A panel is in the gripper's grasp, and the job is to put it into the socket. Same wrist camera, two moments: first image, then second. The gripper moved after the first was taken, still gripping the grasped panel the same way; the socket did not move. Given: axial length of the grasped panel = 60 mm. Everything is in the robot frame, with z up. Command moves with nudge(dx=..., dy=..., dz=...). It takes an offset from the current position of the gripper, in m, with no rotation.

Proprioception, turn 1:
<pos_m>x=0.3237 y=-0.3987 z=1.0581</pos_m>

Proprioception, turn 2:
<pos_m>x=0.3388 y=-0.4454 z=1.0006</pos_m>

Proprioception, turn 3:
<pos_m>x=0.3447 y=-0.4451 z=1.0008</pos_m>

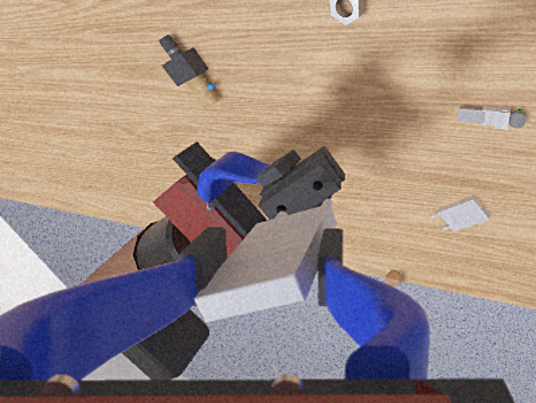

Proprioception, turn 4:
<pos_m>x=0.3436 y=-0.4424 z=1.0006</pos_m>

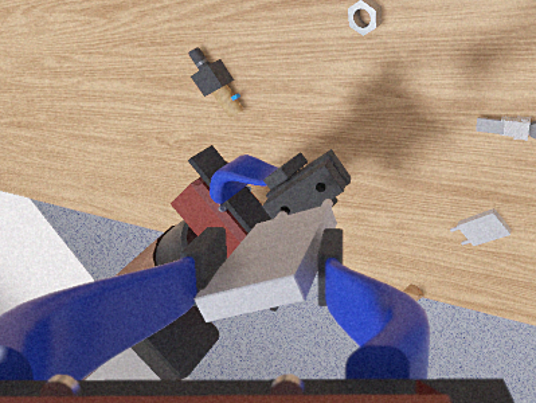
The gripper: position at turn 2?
x=0.3388 y=-0.4454 z=1.0006
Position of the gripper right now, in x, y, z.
x=0.3436 y=-0.4424 z=1.0006
